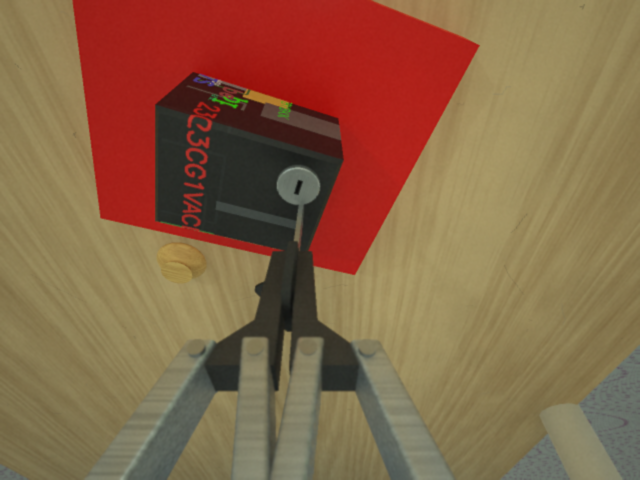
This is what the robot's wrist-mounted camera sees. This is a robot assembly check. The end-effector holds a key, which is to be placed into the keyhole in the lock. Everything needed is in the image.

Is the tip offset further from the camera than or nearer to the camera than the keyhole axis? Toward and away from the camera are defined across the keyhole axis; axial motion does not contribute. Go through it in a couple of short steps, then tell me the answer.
Tip at (302, 206), keyhole at (298, 187)
Gap along the axis ≈ 0.4 mm
Pushed straight in, it lands at (302, 205)
Its miss has a component of 17.7 px further from the camera
Scale that way ≈ 2.02 px/mm
Offset = 17.7 / 2.02 = 8.8 mm
Final answer: further

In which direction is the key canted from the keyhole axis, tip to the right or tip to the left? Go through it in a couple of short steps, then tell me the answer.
Tip at (302, 206)
50 mm back along its center line: (289, 309)
If it were straight, that would be at (295, 295)
The difference has a component of 5.7 px to the left
At about 3.11 px/mm, that's 5.7 / 3.11 = 1.8 mm
Its tail end leans asin(1.8 / 50) = 2° that way, so its tip points to the right
Final answer: right

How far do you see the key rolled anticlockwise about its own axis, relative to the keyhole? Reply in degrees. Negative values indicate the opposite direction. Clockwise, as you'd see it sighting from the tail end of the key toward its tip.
18

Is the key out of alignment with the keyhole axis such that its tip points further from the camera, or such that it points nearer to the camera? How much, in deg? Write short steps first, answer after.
Tip at (302, 206)
50 mm back along its center line: (289, 309)
If it were straight, that would be at (295, 295)
The difference has a component of 16.9 px further from the camera
At about 2.01 px/mm, that's 16.9 / 2.01 = 8.4 mm
Its tail end leans asin(8.4 / 50) = 10° that way, so its tip points nearer to the camera
Final answer: 10° nearer

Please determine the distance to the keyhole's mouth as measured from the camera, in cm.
14.0 cm

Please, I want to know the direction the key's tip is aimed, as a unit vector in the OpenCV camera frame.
[0.05, -0.75, 0.65]

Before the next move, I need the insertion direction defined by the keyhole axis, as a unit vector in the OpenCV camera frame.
[0.00, -0.64, 0.77]
